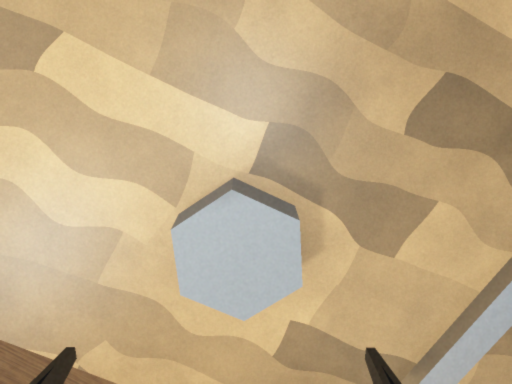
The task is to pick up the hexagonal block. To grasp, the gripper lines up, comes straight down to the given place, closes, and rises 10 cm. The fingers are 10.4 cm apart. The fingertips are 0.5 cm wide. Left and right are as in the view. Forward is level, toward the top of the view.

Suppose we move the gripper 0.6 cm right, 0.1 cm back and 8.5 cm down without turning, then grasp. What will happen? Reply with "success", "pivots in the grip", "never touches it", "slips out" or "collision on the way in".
success

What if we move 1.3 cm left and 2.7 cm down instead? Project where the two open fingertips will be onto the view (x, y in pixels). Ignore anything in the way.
(72, 309) and (317, 309)

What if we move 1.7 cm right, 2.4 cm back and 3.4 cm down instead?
(150, 345) and (377, 346)

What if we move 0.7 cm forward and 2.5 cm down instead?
(99, 297) and (350, 298)

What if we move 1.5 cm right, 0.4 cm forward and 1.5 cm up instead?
(103, 374) and (425, 375)

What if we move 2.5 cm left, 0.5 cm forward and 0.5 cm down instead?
(12, 331) and (296, 332)
